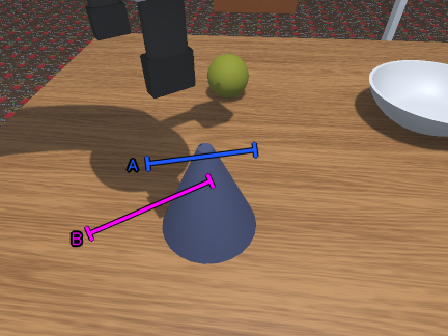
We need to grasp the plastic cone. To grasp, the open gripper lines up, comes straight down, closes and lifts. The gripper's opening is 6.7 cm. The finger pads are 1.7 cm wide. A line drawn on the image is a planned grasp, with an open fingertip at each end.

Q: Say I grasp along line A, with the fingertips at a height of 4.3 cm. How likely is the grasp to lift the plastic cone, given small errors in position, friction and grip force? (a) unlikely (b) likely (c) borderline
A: a
